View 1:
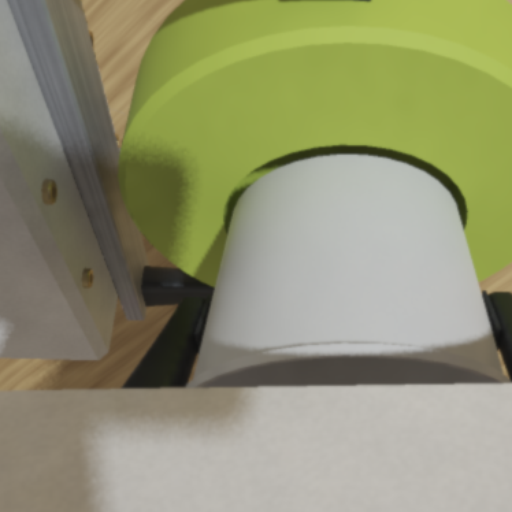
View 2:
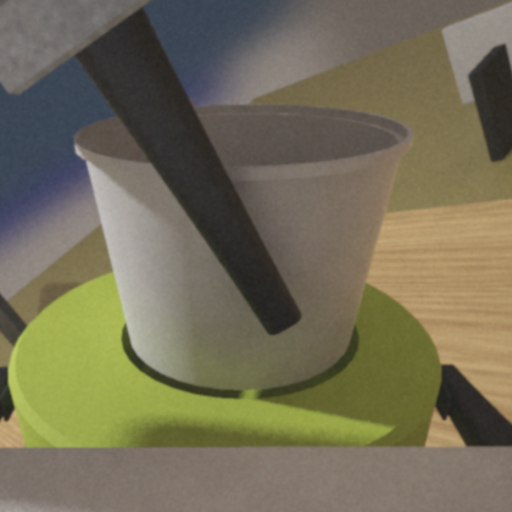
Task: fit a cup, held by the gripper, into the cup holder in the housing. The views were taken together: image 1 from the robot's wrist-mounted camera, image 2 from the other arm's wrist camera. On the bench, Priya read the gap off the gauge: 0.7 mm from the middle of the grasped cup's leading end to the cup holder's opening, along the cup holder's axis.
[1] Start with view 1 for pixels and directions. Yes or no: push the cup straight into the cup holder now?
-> Yes. It's lined up and straight, so guide it straight in.
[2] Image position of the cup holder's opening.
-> (345, 227)
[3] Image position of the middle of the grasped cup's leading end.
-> (345, 229)
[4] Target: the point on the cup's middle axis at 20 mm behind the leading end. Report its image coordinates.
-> (346, 302)
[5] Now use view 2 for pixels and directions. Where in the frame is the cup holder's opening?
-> (238, 328)
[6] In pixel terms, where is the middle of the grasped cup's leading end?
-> (238, 325)
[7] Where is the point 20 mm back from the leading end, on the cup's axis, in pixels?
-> (239, 251)
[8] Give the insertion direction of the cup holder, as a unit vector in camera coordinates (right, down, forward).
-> [0.02, 0.86, 0.52]
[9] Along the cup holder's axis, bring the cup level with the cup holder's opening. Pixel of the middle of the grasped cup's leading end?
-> (238, 328)
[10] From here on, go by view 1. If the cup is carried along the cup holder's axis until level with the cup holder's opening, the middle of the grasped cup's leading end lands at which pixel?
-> (345, 227)
